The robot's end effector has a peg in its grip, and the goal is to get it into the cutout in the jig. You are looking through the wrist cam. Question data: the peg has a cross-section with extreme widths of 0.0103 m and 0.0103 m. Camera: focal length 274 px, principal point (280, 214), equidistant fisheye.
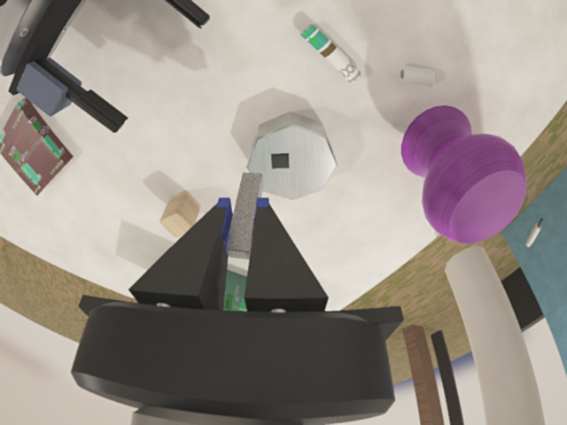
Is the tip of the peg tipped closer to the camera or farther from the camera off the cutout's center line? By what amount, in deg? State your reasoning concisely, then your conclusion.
If it were straight, the peg would be seen about 36° from end-on
It's seen about 55° from end-on
Its back end leans 55 - 36 = 19° farther from the camera, so its tip points closer to the camera
Answer: closer, 19°
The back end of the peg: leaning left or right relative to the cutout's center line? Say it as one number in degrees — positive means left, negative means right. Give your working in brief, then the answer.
Tip at (253, 178)
30 mm back along its center line: (243, 229)
If it were straight, that would be at (248, 218)
The difference has a component of 5.6 px left
At about 2.17 px/mm, that's 5.6 / 2.17 = 2.6 mm
Its back end leans asin(2.6 / 30) = 5° that way, so its tip points right
Answer: 5
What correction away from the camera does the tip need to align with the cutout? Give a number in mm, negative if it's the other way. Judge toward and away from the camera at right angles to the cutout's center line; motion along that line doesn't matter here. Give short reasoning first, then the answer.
Tip at (253, 178), cutout at (280, 161)
Gap along the axis ≈ 38.4 mm
Pushed straight in, it lands at (258, 143)
Its miss has a component of 16.0 px closer to the camera
Scale that way ≈ 1.31 px/mm
Offset = 16.0 / 1.31 = 12.2 mm
Answer: 12.2
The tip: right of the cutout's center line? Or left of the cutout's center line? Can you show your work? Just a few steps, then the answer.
Tip at (253, 178), cutout at (280, 161)
Gap along the axis ≈ 38.4 mm
Pushed straight in, it lands at (258, 143)
Its miss has a component of 22.9 px left
Scale that way ≈ 1.53 px/mm
Offset = 22.9 / 1.53 = 15.0 mm
Answer: left
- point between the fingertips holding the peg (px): (244, 209)
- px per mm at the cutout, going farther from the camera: 1.3
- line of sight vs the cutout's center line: 32°
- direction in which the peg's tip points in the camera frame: [0.11, -0.87, 0.48]
